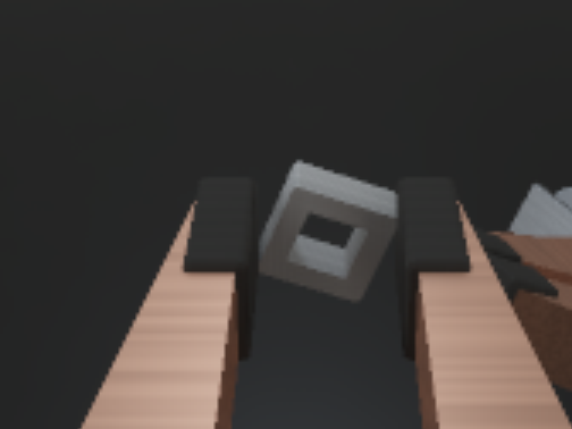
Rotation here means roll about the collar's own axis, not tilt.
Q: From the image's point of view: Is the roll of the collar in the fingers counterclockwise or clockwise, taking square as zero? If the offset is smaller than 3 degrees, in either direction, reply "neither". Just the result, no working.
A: Clockwise
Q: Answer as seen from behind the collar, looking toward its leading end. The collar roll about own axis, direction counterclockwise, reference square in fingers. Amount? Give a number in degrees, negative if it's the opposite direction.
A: -21
